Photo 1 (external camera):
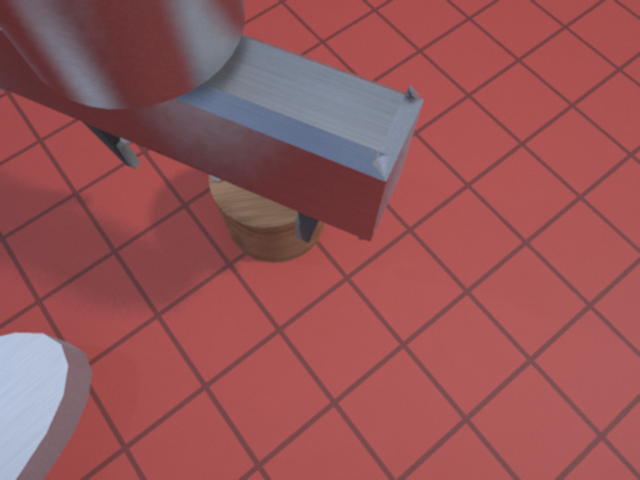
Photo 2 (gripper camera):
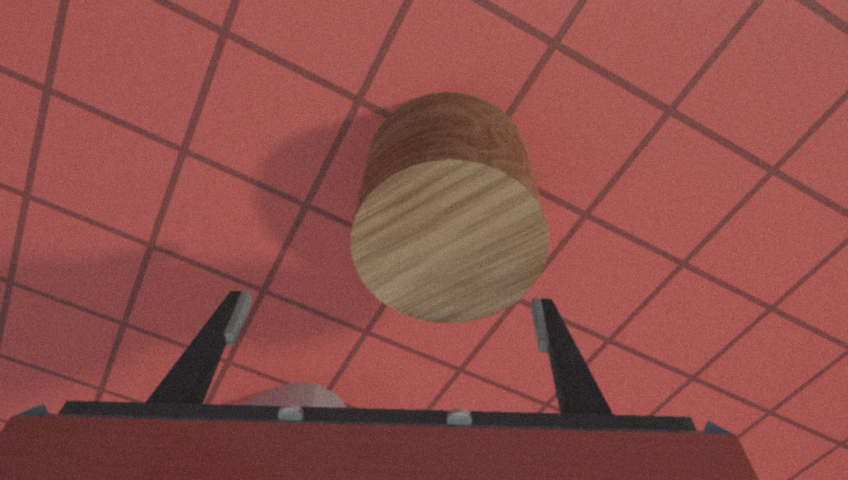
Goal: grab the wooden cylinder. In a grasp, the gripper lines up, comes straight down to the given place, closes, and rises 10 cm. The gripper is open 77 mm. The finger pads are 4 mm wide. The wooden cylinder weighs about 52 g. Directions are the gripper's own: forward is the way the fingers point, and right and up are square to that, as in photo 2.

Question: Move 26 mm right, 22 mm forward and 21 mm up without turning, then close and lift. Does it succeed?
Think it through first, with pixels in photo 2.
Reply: Open fingertips: [350, 190] and [621, 197]
Their height above the table: 19 mm
Way in: clear.
The fingers overlap it by 24 mm from their tips.
Width at the pads: 49 mm
Once gripped, the pads press on it about 5° from head-on.
Weight: about 52 g
Center of mass: [448, 205], 2 mm horizontally from the middle of where it's gripped
The pads can hold that.
Answer: Yes.
